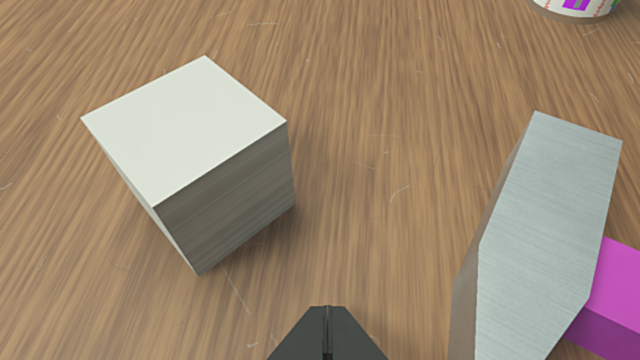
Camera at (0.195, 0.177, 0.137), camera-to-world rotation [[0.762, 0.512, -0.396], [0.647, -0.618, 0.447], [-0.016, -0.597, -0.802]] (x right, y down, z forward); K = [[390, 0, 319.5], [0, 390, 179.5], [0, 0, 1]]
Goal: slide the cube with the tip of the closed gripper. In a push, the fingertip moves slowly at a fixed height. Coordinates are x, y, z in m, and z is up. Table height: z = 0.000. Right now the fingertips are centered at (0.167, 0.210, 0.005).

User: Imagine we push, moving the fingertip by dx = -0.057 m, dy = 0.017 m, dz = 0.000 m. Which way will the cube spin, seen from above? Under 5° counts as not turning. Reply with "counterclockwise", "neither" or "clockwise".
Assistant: counterclockwise
